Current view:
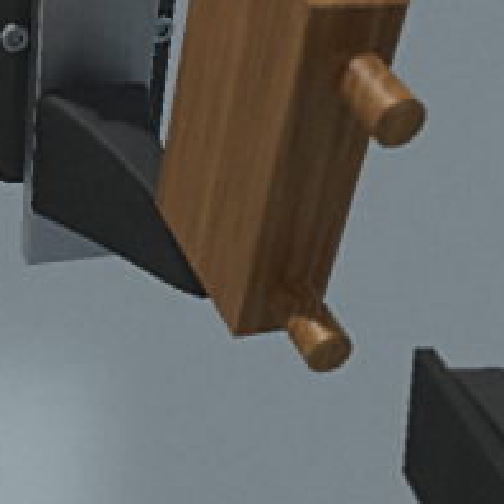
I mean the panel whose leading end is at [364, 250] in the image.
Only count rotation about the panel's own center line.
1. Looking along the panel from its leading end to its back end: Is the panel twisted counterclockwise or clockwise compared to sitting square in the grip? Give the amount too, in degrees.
Clockwise, 0.1 degrees

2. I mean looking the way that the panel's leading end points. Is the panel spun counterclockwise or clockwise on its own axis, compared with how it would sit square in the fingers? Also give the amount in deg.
Counterclockwise, 0.1 degrees

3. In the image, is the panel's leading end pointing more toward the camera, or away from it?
Toward
